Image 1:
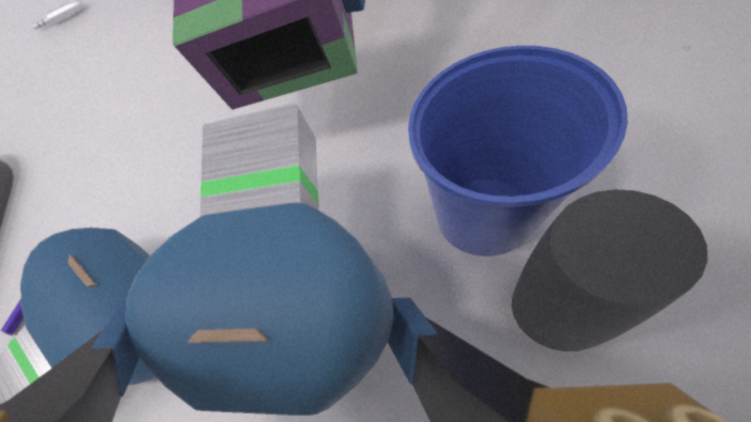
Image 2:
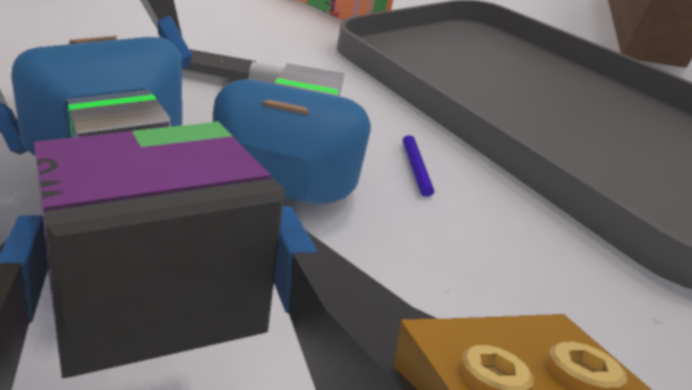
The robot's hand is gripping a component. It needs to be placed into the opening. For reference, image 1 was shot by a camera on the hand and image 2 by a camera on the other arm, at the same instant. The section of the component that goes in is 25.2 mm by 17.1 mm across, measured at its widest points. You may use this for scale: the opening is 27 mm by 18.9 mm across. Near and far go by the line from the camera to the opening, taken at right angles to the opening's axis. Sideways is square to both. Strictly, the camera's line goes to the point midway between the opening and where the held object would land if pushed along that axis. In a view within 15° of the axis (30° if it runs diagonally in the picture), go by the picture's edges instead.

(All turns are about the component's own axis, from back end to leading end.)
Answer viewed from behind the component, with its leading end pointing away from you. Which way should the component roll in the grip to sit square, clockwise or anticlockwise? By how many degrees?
22 deg clockwise
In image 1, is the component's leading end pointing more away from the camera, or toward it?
away
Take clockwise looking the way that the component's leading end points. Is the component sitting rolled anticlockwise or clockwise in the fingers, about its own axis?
anticlockwise
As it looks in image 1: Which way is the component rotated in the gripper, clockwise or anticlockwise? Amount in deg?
22 deg anticlockwise
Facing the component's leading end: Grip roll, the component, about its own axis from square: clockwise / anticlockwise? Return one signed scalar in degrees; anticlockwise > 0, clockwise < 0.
-22
